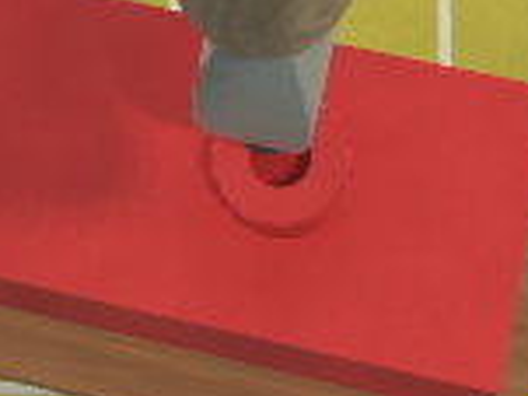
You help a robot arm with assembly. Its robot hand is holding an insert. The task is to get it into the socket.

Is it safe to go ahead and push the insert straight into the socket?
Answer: Not yet. Swing the insert's tail end 2.6° left, pivoting on its leading end. Move the insert 1.2 mm right and 1.0 mm down in the image. Then guide it straight in.
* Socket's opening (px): (280, 157)
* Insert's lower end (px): (266, 125)
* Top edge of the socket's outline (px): (280, 127)
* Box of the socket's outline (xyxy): [249, 127, 311, 187]
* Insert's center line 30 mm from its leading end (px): (265, 43)
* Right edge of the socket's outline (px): (311, 156)
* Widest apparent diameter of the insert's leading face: 63 px
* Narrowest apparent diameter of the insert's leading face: 61 px
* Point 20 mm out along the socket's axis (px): (273, 111)
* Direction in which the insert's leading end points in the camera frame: [0.02, 0.29, 0.96]
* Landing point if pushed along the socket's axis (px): (270, 149)
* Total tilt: 2.7°
